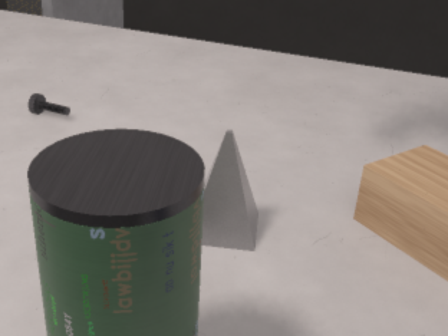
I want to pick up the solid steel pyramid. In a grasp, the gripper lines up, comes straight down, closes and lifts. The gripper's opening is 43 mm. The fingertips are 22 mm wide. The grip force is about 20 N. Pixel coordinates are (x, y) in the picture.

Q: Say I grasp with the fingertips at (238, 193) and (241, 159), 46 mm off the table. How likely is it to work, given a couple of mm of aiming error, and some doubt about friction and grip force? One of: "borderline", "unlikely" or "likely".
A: likely
